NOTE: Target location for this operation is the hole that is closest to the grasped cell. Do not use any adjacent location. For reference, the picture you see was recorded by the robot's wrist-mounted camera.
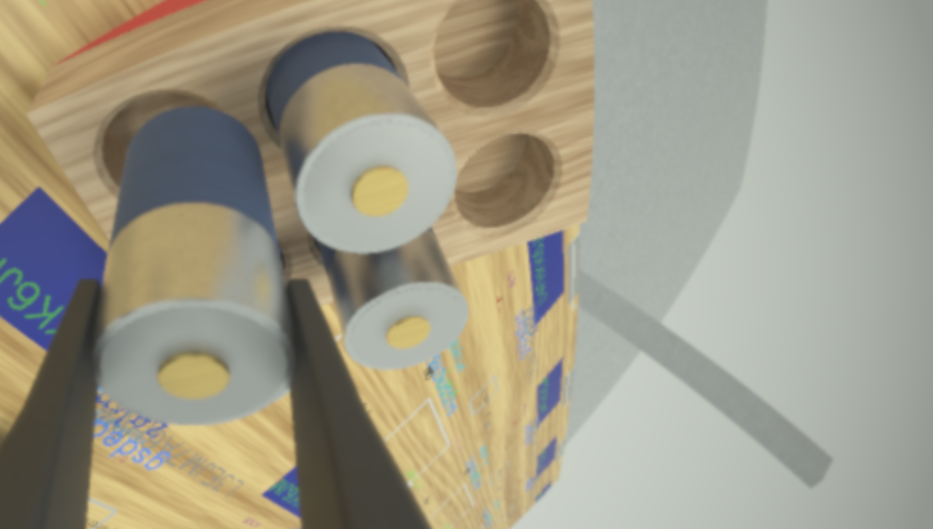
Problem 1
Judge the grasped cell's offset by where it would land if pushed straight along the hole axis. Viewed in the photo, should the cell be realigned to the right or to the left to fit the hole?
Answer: Left

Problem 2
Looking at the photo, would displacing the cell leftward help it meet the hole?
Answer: Yes

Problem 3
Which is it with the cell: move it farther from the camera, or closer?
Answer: Move it farther from the camera, 4 mm.

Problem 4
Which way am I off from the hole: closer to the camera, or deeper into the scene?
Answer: Closer to the camera.

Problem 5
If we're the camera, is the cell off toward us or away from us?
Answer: toward us
